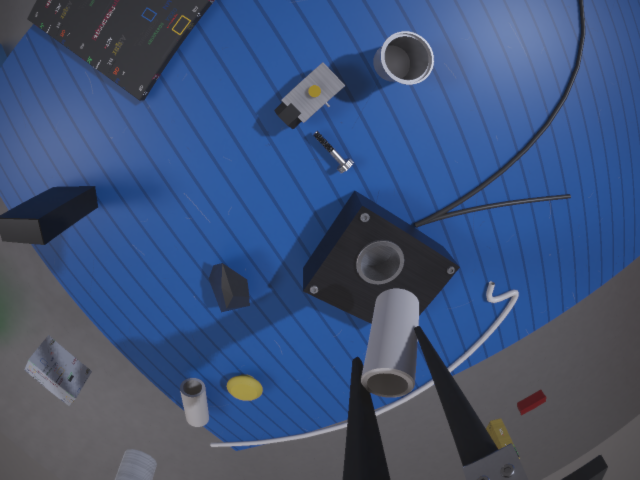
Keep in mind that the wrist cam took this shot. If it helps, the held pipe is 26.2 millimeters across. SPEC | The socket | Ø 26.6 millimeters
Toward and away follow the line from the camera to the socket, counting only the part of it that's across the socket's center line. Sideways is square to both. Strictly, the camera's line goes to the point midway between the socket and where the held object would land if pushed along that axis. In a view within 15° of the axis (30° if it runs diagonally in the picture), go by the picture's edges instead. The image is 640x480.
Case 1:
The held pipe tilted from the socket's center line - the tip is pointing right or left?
right
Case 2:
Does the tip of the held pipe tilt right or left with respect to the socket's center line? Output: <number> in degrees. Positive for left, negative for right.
-19
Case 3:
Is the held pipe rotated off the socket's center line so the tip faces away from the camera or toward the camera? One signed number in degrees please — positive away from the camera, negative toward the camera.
-2
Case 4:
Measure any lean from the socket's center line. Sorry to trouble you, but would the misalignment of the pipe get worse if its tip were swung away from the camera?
No
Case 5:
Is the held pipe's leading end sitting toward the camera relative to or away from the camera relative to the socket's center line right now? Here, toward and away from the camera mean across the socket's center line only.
away
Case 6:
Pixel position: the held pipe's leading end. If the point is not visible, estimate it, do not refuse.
(397, 305)
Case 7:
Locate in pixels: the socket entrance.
(380, 263)
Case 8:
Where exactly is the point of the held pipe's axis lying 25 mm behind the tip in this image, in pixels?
(393, 337)
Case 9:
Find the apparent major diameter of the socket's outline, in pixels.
40
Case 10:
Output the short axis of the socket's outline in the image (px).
34
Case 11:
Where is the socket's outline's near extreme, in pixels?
(373, 247)
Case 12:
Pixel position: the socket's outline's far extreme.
(387, 279)
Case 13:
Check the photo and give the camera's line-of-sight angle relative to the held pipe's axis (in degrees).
44
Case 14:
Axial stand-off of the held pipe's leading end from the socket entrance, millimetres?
33.6 mm
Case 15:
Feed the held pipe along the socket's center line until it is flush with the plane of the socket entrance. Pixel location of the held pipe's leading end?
(385, 276)
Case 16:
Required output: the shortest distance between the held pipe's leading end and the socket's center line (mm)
10.6
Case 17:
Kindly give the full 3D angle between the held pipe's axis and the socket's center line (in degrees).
19
